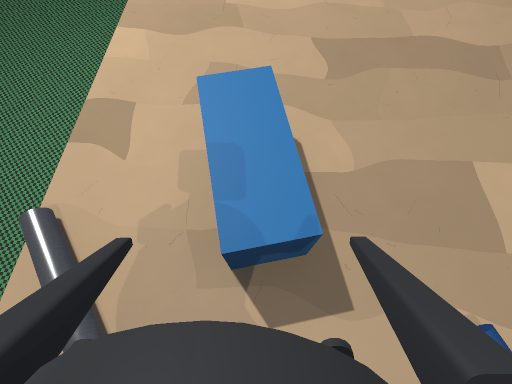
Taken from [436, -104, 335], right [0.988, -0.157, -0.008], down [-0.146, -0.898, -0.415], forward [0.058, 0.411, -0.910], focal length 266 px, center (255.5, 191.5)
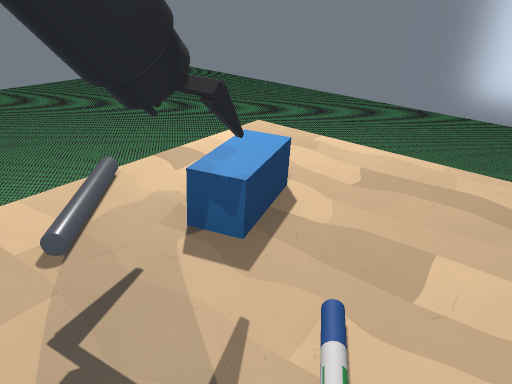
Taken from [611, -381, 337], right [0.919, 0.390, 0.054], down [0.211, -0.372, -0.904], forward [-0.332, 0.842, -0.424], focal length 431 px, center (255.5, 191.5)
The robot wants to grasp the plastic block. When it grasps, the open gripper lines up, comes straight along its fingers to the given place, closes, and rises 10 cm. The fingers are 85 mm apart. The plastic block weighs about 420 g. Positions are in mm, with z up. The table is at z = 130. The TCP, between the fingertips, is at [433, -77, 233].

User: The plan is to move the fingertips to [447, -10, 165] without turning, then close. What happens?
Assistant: It's held firmly, and lifts cleanly.
